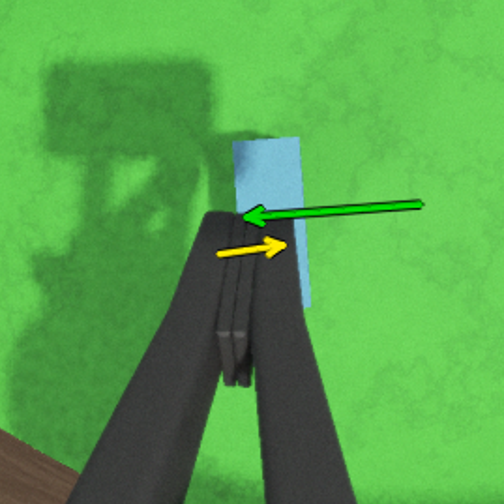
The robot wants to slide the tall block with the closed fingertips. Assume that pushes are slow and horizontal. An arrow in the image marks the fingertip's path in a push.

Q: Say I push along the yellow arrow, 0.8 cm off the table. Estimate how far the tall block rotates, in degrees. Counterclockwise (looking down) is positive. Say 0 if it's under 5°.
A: 28
